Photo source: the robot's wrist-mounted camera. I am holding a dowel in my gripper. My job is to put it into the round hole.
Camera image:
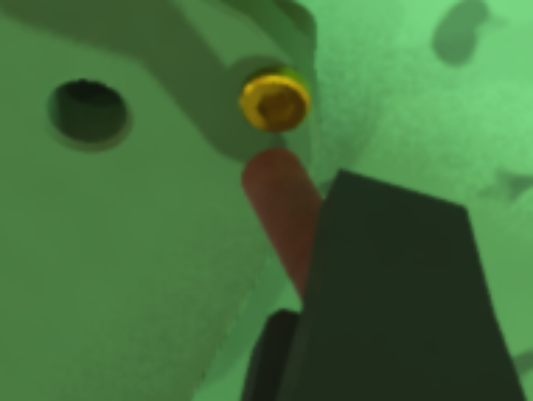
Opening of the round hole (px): (85, 115)
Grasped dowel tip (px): (271, 175)
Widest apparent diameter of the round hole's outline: 81 px
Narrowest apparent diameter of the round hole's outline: 63 px
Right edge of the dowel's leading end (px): (301, 175)
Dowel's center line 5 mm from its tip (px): (293, 214)
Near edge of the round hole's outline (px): (90, 84)
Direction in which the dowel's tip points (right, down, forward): [-0.35, -0.43, 0.83]
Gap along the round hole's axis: 1.9 mm
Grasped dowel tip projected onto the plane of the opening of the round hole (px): (273, 158)
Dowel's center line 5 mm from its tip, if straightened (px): (267, 224)
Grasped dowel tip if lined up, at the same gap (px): (81, 132)
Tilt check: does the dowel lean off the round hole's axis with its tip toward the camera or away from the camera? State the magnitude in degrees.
Away, 11°
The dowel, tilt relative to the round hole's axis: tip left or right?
Left
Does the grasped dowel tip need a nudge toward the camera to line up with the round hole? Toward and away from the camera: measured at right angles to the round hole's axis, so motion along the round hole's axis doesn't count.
Yes
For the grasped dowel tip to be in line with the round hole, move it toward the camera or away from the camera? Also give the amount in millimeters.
Toward, 0.9 mm
